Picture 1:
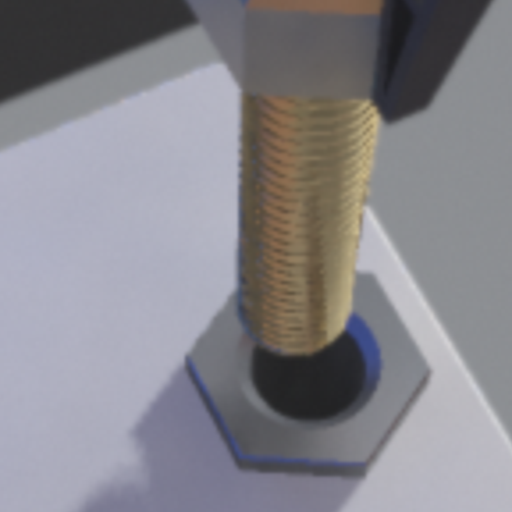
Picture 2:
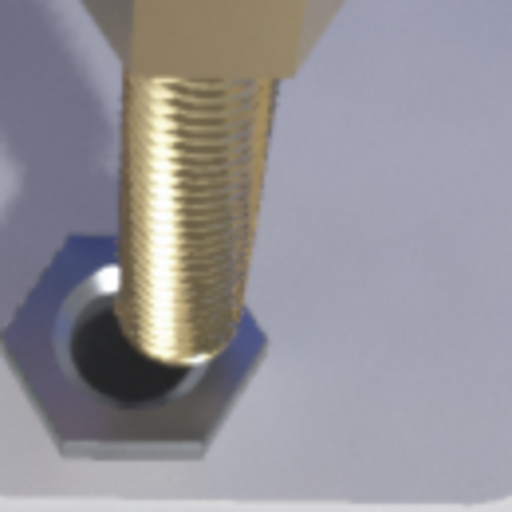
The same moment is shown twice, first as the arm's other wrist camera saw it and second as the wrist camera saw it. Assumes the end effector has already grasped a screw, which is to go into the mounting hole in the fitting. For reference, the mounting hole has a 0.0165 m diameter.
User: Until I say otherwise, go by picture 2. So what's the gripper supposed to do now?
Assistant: Move the screw 5.5 mm left. Then guide it straight in.
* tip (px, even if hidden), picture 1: (292, 306)
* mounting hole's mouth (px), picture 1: (308, 362)
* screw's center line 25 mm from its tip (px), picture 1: (300, 217)
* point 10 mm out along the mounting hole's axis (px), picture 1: (312, 331)
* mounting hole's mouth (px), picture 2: (133, 336)
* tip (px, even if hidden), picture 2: (179, 309)
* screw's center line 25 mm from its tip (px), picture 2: (188, 210)
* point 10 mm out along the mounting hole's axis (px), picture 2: (135, 301)
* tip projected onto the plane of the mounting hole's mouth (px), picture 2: (176, 336)
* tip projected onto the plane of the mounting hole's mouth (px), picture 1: (289, 330)

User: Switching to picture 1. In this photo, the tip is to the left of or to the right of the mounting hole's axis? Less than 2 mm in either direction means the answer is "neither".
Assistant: left

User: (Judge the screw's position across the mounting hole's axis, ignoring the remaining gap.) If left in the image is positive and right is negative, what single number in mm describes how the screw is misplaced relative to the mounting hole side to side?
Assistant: +3.1 mm

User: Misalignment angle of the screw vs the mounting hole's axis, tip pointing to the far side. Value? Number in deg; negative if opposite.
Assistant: 0.0

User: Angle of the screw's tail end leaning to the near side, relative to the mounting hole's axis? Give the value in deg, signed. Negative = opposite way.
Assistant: 0.0
